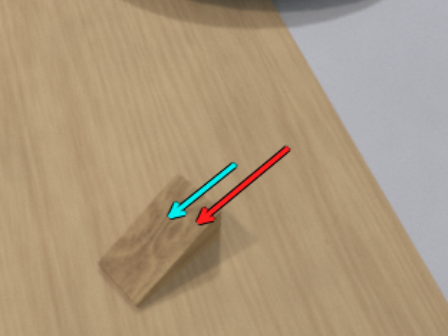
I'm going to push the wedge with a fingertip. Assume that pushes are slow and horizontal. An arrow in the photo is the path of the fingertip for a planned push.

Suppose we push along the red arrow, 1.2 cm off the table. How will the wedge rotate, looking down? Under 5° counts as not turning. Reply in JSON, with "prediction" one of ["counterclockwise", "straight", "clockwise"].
{"prediction": "clockwise"}

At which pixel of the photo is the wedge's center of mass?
[169, 234]

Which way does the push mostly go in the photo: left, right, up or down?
left

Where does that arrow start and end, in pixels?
From [286, 149] to [199, 221]
